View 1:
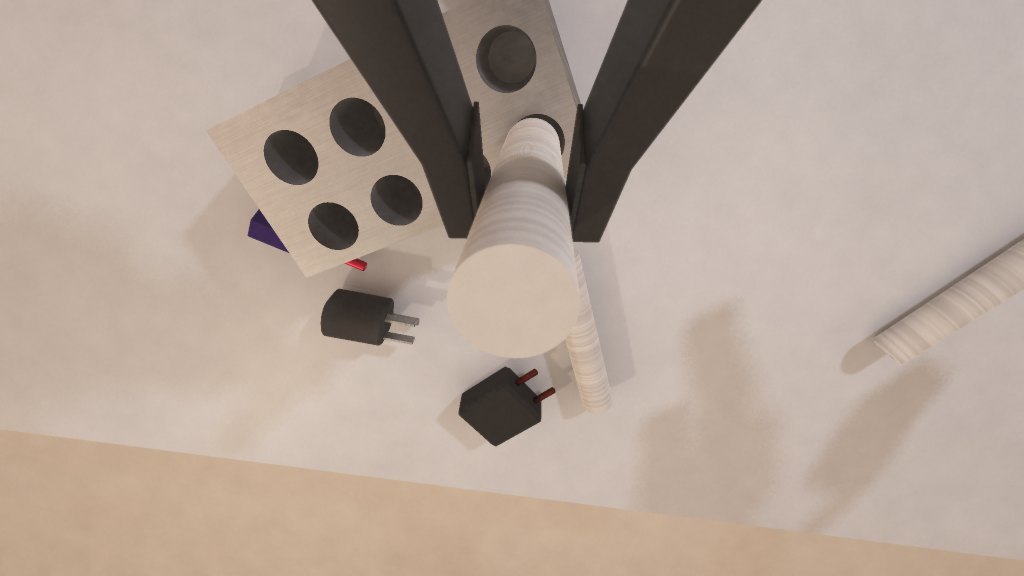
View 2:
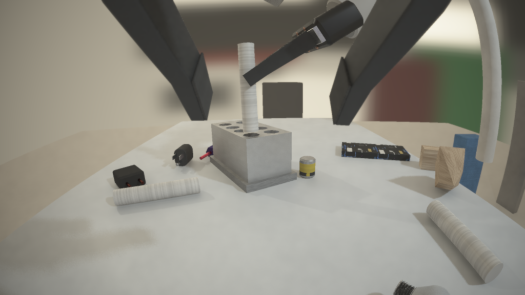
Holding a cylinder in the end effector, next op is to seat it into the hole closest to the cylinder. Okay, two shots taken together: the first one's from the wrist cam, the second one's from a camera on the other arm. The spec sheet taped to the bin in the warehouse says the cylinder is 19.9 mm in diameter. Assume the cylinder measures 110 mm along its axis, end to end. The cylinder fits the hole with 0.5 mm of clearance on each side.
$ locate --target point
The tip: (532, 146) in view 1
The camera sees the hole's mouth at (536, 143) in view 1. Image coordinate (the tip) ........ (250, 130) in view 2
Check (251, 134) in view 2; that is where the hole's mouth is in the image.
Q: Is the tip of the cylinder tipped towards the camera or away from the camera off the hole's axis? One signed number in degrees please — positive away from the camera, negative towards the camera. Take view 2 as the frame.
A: -2

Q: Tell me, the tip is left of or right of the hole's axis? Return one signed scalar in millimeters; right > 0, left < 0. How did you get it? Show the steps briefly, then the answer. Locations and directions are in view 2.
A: Tip at (250, 130), hole at (251, 134)
Gap along the axis ≈ 4.6 mm
Pushed straight in, it lands at (250, 134)
Its miss has a component of 0.4 px left
Scale that way ≈ 0.79 px/mm
Offset = 0.4 / 0.79 = 0.5 mm
So: -0.5

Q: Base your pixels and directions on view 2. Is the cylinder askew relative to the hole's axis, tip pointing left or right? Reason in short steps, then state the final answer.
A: Tip at (250, 130)
50 mm back along its center line: (248, 91)
If it were straight, that would be at (249, 91)
The difference has a component of 1.1 px left
At about 0.81 px/mm, that's 1.1 / 0.81 = 1.4 mm
Its rear end leans asin(1.4 / 50) = 2° that way, so its tip points right
So: right
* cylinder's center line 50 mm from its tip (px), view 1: (527, 187)
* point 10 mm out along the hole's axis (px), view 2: (251, 127)
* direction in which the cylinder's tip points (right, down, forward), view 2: [0.05, 0.97, 0.25]
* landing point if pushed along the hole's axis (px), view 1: (532, 144)

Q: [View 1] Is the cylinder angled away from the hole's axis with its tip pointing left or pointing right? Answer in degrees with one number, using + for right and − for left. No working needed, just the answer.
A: 2

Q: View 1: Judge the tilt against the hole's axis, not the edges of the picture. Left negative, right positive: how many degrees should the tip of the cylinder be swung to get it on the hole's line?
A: -2°
